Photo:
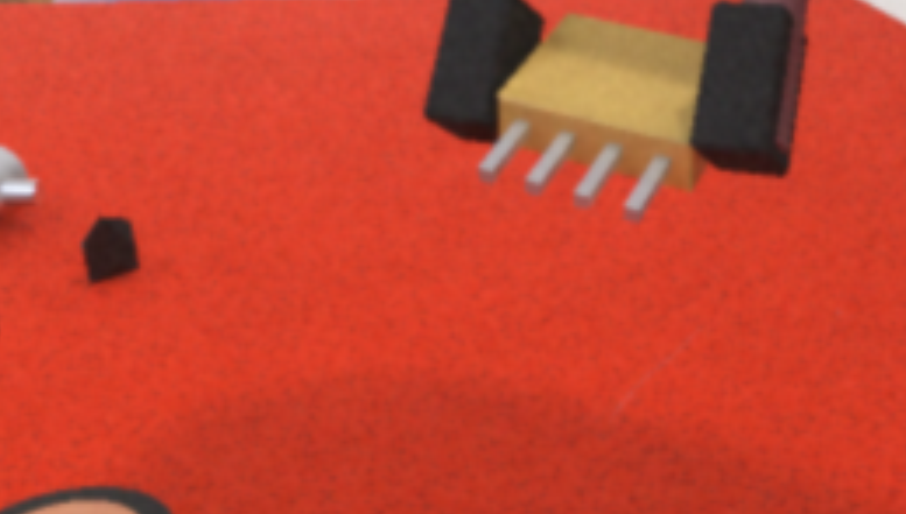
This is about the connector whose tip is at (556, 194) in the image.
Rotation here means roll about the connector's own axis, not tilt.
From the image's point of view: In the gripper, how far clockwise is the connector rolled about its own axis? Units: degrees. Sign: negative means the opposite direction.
9
